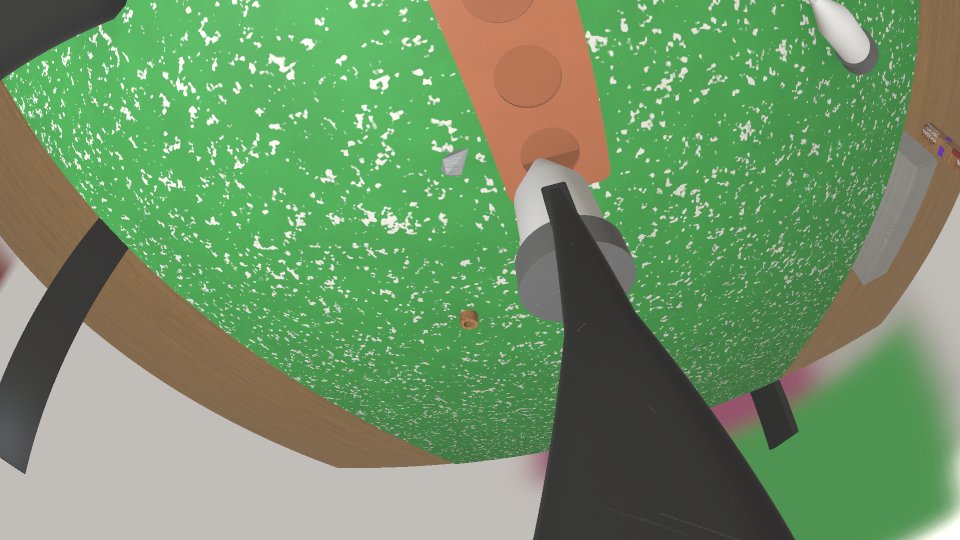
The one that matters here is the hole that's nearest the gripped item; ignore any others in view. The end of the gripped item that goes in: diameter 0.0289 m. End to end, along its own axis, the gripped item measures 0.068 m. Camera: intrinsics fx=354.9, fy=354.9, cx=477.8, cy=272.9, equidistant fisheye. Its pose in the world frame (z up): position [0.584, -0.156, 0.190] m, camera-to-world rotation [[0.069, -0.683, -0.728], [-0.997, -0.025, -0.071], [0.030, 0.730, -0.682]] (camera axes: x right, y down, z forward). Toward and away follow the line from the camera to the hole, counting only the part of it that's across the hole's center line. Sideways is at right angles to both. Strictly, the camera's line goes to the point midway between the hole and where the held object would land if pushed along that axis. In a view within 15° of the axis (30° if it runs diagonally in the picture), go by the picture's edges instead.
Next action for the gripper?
Shift the gripped item 6.1 mm right and 11.5 mm away from the camera. Then guide it straight in.

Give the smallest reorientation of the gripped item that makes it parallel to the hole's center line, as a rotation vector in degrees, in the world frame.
[0, 0, 0]

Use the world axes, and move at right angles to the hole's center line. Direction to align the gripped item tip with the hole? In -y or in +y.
-y

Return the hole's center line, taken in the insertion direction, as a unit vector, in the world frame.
[0.00, 0.00, -1.00]

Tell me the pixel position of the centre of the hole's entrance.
(550, 154)

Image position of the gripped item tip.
(540, 165)

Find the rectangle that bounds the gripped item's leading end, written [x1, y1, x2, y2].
[532, 158, 549, 172]

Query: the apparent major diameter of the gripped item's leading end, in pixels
17 px

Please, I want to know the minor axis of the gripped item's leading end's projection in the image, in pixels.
14 px

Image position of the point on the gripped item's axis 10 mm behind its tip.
(544, 177)

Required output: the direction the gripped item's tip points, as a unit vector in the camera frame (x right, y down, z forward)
[-0.03, -0.73, 0.68]

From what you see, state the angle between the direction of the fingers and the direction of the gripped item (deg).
0.0°

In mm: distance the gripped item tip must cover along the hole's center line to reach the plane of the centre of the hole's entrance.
25.4 mm

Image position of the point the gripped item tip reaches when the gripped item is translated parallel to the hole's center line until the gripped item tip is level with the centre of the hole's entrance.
(531, 140)

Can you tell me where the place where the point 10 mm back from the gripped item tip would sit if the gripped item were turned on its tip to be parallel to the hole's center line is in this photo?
(544, 177)
